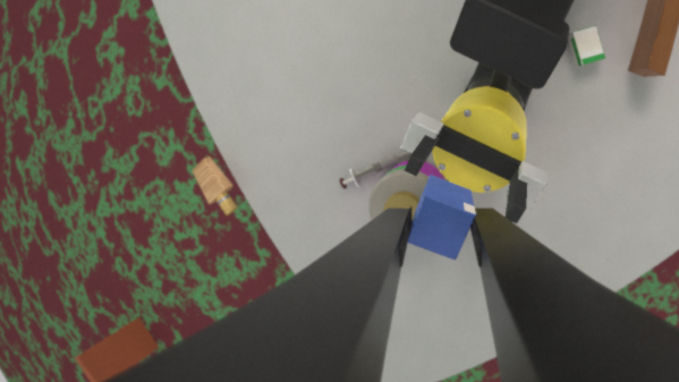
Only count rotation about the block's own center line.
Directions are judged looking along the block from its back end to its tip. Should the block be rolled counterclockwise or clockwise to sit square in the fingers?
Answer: Counterclockwise
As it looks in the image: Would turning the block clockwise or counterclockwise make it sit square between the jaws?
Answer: Counterclockwise
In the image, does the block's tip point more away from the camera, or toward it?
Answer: Away
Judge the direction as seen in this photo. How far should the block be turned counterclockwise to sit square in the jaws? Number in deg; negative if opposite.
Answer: +22
